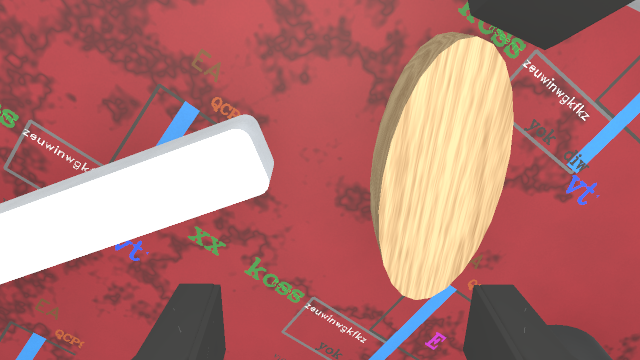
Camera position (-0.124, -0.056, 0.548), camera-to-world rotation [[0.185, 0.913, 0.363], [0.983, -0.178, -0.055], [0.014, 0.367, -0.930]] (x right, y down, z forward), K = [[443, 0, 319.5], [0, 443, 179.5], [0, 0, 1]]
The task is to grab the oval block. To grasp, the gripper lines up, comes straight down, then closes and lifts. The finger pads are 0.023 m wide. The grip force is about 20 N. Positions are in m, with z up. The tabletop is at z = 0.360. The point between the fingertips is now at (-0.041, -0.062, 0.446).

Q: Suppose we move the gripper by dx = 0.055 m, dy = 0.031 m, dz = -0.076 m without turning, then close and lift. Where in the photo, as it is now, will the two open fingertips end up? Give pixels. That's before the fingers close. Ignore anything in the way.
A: (346, 294) and (488, 295)

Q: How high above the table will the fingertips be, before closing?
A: 0.010 m

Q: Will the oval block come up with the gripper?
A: No.

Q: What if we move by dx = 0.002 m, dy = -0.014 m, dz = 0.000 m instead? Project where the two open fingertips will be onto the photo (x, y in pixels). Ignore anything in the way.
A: (178, 330) and (420, 331)

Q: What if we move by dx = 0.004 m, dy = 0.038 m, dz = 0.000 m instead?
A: (361, 308) and (604, 308)

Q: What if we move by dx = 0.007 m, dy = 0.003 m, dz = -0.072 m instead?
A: (266, 220) and (423, 221)

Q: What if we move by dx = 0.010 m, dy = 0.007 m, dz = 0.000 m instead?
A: (254, 341) and (493, 341)

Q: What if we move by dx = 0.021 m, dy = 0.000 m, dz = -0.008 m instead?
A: (246, 354) and (463, 354)

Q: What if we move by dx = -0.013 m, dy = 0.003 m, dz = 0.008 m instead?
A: (215, 294) and (486, 295)
